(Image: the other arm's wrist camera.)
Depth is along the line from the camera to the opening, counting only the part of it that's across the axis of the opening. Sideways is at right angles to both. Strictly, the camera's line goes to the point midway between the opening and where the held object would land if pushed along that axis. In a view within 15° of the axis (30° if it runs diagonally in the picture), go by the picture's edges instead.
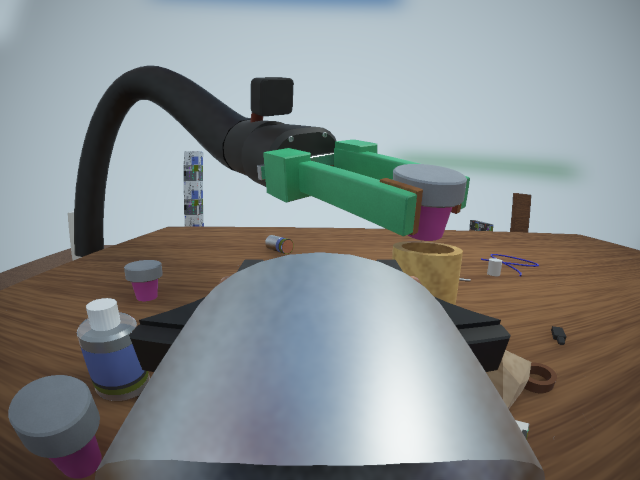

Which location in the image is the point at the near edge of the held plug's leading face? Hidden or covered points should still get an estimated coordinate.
(422, 240)
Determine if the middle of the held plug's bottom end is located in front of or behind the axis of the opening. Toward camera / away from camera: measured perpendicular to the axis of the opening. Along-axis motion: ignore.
behind
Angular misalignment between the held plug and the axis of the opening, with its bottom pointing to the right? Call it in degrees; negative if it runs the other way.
-4
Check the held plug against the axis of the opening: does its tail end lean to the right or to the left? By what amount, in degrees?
4 deg right
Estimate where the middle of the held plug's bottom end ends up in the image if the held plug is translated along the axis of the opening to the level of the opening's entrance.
(422, 243)
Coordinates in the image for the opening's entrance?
(428, 247)
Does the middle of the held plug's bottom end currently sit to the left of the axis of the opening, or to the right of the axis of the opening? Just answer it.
left
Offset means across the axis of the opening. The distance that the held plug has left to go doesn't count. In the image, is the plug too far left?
Yes
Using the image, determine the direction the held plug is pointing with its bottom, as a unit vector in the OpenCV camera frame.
[0.02, 0.89, 0.46]
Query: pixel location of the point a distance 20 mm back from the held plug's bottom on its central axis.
(427, 200)
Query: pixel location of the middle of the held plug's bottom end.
(423, 231)
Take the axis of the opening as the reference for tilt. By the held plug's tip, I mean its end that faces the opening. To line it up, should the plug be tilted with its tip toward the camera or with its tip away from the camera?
Tilt it 17° with its tip toward the camera.
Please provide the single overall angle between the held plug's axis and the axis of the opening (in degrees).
17
